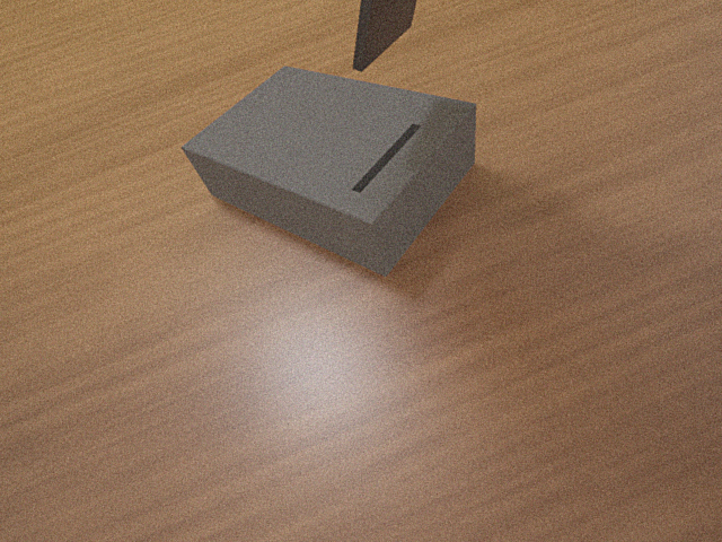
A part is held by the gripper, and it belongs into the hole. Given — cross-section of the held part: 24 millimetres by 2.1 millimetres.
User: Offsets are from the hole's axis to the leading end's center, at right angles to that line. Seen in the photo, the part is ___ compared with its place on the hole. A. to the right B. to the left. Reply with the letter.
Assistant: A
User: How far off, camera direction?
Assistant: 14 mm too far from the camera.
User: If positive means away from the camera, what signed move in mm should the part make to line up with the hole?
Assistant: -14 mm
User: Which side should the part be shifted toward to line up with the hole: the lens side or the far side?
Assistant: the lens side
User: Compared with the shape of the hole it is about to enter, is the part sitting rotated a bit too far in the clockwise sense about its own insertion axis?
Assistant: No
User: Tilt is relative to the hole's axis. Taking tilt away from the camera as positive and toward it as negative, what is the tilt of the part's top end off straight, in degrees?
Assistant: -3.5°
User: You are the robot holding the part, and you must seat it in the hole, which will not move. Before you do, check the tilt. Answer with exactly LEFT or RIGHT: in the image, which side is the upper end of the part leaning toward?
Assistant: RIGHT
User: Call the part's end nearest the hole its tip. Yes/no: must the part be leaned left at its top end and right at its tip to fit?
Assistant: yes
